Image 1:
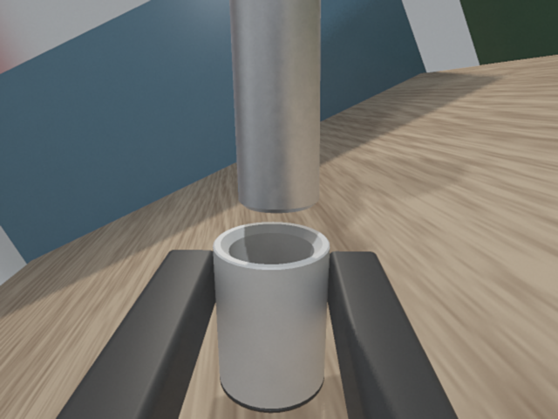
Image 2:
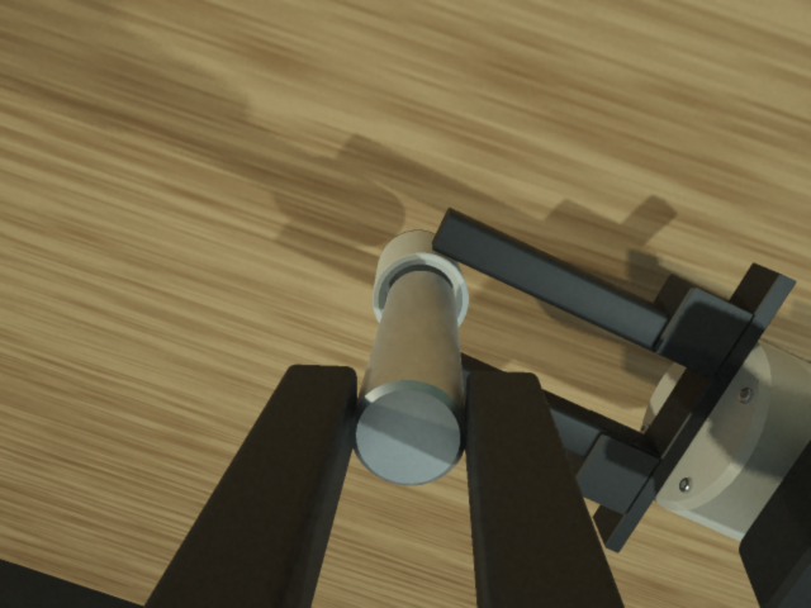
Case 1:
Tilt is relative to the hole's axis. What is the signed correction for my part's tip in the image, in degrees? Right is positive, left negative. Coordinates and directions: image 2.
-3°
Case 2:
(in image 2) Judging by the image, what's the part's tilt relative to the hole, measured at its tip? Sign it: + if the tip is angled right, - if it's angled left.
3°
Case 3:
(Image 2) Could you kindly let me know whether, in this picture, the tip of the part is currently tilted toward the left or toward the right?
The tip is tilted toward the right.
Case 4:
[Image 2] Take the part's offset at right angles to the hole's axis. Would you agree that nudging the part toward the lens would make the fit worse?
Yes
